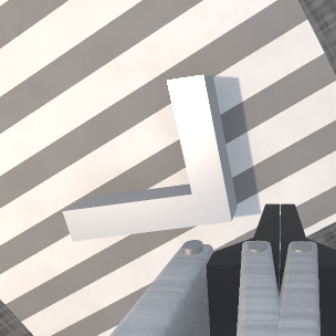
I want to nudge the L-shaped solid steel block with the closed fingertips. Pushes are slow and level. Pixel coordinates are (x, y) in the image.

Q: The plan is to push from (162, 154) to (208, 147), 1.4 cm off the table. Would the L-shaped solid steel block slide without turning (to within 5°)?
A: No
